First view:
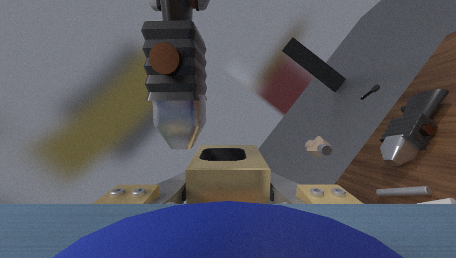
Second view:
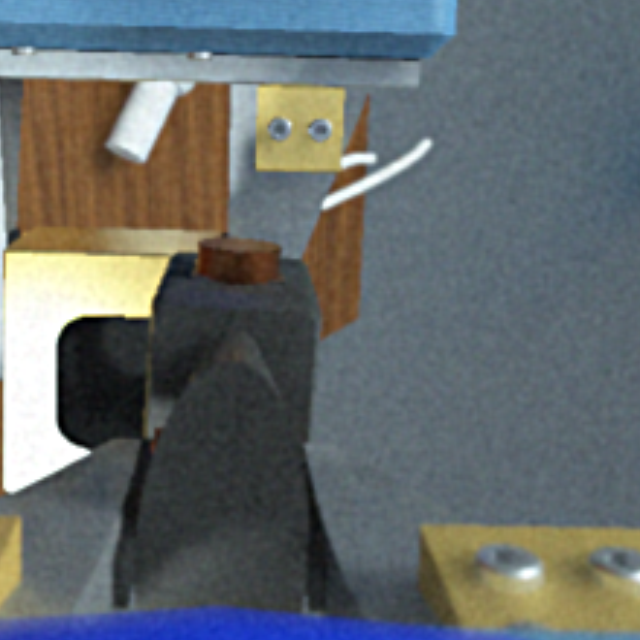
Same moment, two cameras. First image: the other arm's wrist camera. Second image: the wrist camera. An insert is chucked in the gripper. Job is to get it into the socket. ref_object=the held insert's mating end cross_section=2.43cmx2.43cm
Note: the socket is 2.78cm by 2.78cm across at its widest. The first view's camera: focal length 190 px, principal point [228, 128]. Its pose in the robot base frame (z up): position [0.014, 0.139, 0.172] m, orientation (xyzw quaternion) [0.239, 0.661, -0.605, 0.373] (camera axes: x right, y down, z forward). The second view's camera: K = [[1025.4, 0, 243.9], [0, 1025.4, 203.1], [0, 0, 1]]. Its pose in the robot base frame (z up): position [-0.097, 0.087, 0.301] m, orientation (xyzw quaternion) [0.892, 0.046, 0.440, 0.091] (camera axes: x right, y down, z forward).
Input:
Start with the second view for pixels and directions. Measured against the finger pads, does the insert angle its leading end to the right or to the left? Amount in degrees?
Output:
right, 1 degree
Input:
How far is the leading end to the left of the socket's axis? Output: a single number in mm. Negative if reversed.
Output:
-18.3
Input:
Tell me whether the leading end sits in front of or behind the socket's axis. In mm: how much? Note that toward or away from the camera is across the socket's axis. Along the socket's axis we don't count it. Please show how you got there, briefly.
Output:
The second view: leading end at [234, 323], socket at [124, 383]
The first view: leading end at [182, 146], socket at [223, 153]
Let g be the gap along the axis, d the offset away from the second view's camera, and s the offset to the right in the second view
s ≈ 18.3 mm
In the second view it looks -18.2 mm out along the axis: 0.31 g + 0.94 d - 0.13 s = -18.2
In the first view it looks 3.9 mm out along the axis: 0.96 g + 0.27 d + 0.07 s = 3.9
Solving: g = 8.2 mm, d = -19.5 mm
Answer: in front, 19.5 mm
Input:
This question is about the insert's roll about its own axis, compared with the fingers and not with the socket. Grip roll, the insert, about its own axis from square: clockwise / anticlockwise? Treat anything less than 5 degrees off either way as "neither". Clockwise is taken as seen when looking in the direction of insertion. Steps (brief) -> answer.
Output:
Across its leading end, its midline runs from [206, 322] to [263, 325]
Square in the fingers, that would run from [206, 323] to [263, 324]
So it's rolled about 2° clockwise
Answer: neither
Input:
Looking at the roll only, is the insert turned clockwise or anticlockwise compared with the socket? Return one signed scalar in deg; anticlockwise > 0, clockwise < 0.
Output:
-2
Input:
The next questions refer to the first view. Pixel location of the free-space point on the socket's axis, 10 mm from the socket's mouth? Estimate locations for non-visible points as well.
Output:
[223, 138]
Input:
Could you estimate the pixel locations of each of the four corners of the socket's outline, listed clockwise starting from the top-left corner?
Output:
[204, 148], [243, 148], [246, 160], [198, 160]
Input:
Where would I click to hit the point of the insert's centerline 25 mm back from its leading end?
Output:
[181, 101]
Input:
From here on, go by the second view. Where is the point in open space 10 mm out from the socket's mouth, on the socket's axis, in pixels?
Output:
[118, 399]
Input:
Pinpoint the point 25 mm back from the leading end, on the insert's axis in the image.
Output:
[232, 359]
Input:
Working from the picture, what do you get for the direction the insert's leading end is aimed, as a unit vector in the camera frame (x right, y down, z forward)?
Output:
[0.00, -0.12, 0.99]
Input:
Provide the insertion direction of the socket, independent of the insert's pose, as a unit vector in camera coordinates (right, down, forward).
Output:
[0.00, -0.12, 0.99]
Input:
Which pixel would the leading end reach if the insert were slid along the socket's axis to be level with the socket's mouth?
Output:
[235, 314]
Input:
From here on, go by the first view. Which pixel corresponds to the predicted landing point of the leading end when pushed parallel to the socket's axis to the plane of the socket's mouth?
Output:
[183, 161]
